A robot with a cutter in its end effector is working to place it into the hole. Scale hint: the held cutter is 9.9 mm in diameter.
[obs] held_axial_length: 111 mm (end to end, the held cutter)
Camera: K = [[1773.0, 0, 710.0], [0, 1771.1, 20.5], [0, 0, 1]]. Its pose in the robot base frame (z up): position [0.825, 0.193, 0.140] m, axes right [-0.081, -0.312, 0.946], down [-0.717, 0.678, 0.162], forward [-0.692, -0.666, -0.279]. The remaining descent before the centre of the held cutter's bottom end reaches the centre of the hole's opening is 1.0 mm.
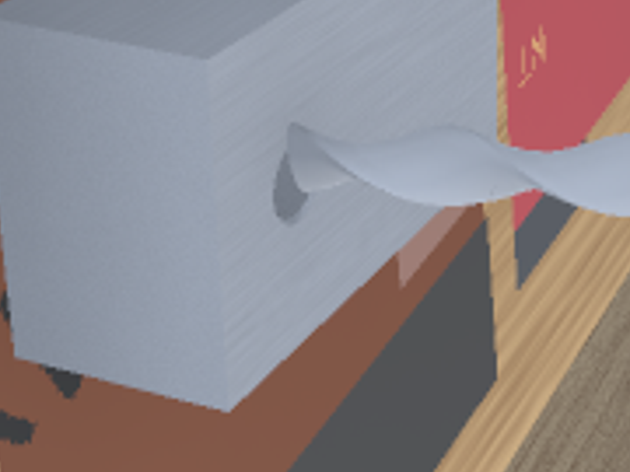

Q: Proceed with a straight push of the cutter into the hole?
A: Not yet. Swing the cutter's tail end 7° toward the bottom of the picture and 6° away from the viewer, pivoting on its leading end. Move the cutter 2.8 mm toward the bottom of the picture and 2.8 mm away from the viewer. Then push it straight in.
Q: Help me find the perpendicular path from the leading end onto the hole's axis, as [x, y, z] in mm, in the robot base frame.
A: [-3.9, 0.6, 0.0]
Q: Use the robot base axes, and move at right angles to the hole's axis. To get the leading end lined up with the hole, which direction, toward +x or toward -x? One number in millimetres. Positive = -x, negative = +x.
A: 3.9
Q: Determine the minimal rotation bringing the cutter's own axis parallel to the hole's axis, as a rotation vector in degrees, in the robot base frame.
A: [-3, -9, 0]
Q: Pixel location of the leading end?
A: (299, 157)
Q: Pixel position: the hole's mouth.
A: (298, 180)
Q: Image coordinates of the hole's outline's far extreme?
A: (316, 184)
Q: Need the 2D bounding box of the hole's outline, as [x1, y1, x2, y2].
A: [276, 140, 318, 220]
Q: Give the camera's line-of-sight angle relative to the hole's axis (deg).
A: 62
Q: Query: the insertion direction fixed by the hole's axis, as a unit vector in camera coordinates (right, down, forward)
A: [-0.95, -0.16, 0.28]
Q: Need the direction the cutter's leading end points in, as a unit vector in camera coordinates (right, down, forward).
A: [-0.94, -0.02, 0.35]
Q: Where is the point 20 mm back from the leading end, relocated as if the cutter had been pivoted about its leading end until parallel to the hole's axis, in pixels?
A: (444, 187)
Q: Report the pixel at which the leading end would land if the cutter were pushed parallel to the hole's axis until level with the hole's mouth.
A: (292, 156)
